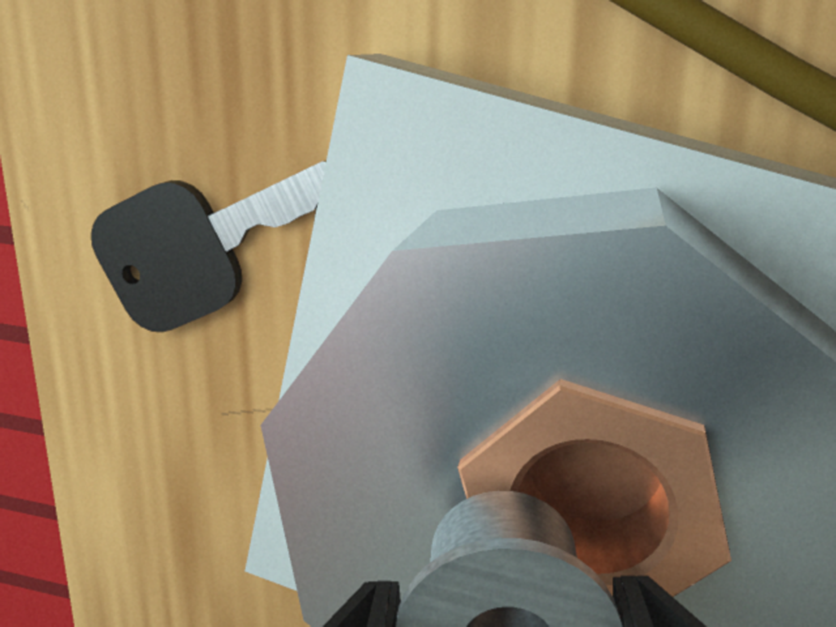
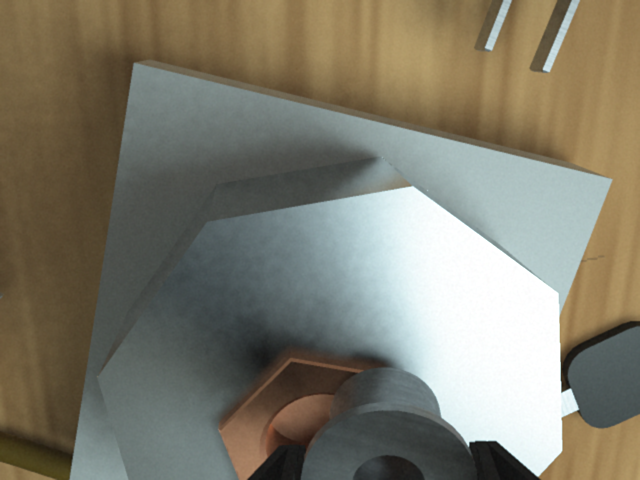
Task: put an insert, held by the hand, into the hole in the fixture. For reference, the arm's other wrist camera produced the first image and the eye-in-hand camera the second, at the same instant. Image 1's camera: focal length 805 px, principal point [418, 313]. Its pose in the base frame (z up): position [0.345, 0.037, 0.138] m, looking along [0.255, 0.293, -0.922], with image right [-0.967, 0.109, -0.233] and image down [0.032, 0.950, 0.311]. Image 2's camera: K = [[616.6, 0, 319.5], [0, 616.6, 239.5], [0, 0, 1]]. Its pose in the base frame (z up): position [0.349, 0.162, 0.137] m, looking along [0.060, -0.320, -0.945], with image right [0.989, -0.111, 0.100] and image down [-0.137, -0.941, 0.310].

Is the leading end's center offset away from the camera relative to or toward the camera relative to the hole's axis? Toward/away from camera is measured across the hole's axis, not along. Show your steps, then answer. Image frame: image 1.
Image 1: leading end at [503, 553], hole at [591, 514]
Image 2: leading end at [384, 415], hole at [320, 445]
Let g be the gap along the axis, d the offset away from image 1's camera, and s the offset to the right in image 1
s ≈ -10.3 mm
In image 1 it looks 6.3 mm out along the axis: 0.53 g + 0.85 d + 0.08 s = 6.3
In image 2 it looks -2.9 mm out along the axis: 0.6 g - 0.78 d - 0.17 s = -2.9
Solving: g = 1.7 mm, d = 7.3 mm
So: Away

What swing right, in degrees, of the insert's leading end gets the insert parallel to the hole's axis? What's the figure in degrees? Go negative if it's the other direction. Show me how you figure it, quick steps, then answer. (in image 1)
Leading end at [503, 553]
10 mm back along its center line: [505, 603]
If it were straight, that would be at [491, 602]
The difference has a component of 14.0 px right
At about 8.45 px/mm, that's 14.0 / 8.45 = 1.7 mm
Its tail end leans asin(1.7 / 10) = 10° that way, so its leading end points left
So: 10

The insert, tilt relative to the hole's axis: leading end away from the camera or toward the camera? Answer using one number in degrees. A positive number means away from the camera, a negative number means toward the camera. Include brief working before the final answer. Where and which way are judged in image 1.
Leading end at [503, 553]
10 mm back along its center line: [505, 603]
If it were straight, that would be at [491, 602]
The difference has a component of 1.2 px toward the camera
At about 6.88 px/mm, that's 1.2 / 6.88 = 0.2 mm
Its tail end leans asin(0.2 / 10) = 1° that way, so its leading end points away from the camera
So: 1
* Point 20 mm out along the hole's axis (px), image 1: [584, 617]
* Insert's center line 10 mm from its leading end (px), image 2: [386, 453]
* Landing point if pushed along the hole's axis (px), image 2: [382, 410]
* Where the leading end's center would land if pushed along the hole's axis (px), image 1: [504, 546]

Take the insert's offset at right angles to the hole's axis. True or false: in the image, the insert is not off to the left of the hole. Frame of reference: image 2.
True
